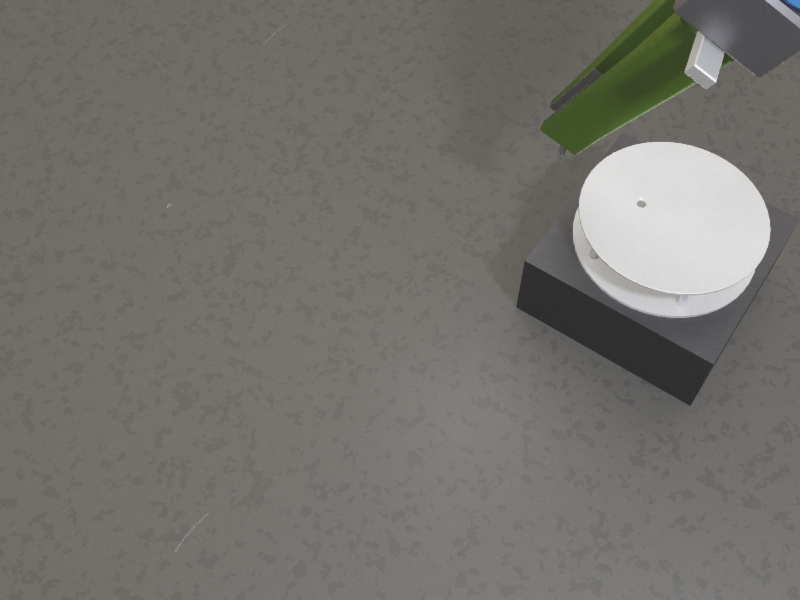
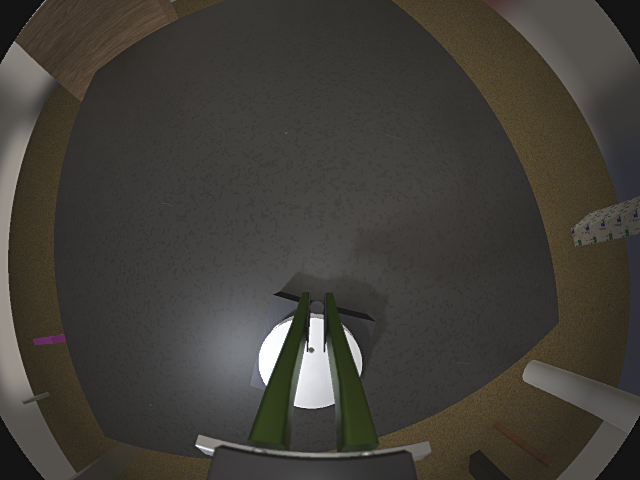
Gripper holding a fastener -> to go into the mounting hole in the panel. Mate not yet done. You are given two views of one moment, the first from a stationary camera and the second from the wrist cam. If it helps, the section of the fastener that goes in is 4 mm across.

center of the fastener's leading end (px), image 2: (319, 302)
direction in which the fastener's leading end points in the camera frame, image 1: [0.04, 0.50, 0.87]
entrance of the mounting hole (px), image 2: (311, 350)
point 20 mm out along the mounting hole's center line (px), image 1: (650, 176)
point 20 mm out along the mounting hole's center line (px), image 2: (310, 358)
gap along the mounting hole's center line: 10.0 mm
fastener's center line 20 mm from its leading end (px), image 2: (318, 305)
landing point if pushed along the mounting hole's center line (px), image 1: (558, 168)
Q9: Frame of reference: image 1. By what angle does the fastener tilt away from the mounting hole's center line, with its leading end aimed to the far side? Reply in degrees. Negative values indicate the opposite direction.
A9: 3
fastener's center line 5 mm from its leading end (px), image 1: (562, 149)
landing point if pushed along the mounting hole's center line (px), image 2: (319, 301)
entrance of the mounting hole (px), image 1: (641, 202)
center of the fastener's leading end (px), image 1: (561, 155)
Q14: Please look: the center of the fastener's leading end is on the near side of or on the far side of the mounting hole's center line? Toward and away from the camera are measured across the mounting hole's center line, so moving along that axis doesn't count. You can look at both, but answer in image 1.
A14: far side
